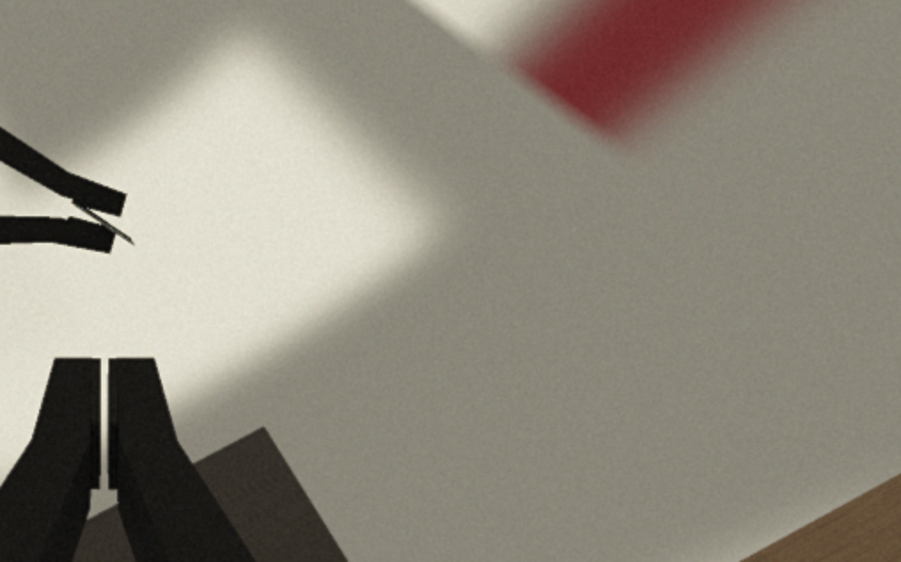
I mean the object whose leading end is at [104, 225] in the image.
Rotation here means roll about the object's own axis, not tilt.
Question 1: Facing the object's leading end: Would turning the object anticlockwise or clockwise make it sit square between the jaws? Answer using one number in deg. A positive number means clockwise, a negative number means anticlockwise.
-18.5
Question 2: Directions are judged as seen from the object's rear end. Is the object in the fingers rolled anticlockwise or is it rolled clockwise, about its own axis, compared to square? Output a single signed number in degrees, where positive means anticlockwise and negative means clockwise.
18.5
